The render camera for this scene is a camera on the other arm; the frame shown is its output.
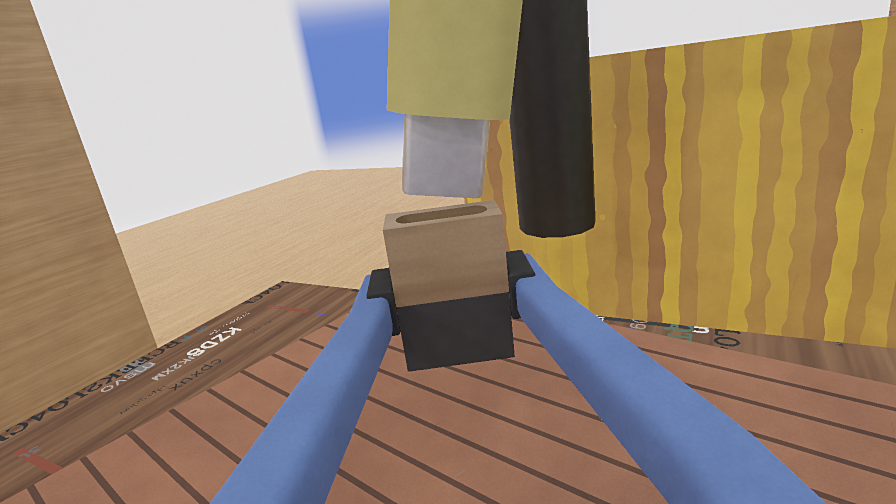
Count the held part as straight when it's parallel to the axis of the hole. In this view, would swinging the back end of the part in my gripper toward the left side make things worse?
No

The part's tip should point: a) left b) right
b

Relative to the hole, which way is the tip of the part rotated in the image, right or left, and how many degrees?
Left, 11.0 degrees

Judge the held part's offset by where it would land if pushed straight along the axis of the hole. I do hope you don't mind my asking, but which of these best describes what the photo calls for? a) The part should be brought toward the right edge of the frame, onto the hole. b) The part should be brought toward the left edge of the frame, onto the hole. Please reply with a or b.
b

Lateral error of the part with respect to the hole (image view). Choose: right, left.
Right
